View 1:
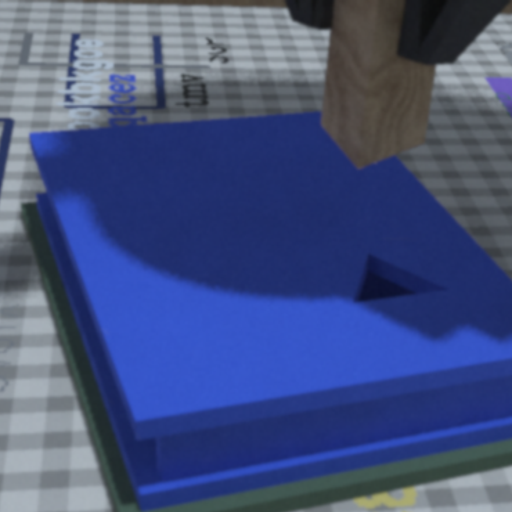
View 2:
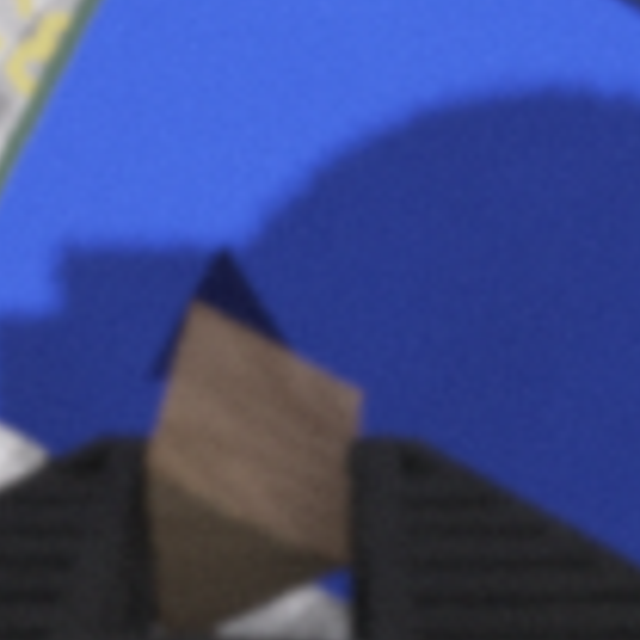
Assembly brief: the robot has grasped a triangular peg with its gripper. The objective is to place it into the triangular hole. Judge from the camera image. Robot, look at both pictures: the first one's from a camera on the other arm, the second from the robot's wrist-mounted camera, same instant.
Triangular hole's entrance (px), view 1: (390, 281)
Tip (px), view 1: (367, 147)
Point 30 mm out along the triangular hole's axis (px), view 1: (406, 104)
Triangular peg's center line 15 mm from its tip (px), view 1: (379, 48)
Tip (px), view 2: (252, 388)
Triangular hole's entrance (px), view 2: (226, 334)
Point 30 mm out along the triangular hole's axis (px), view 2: (200, 460)
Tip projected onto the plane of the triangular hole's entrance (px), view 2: (265, 299)
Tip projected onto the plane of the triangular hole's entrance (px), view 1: (357, 280)
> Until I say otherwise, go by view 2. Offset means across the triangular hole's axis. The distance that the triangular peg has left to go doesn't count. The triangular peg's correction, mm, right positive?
-3.2 mm
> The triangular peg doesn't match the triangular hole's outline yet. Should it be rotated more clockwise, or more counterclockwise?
It should be rotated more clockwise.
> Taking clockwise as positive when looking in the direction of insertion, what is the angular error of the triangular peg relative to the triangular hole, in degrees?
-29°
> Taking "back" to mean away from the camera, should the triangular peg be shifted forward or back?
back
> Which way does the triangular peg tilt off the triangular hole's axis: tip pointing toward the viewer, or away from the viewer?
Toward
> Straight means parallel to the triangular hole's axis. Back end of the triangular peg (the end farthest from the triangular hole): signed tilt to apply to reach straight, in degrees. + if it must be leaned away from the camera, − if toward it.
-3°
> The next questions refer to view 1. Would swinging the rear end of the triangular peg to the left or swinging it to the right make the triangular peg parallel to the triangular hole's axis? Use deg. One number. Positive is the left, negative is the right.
3
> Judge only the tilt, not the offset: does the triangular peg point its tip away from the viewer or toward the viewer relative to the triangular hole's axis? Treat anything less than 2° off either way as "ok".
ok
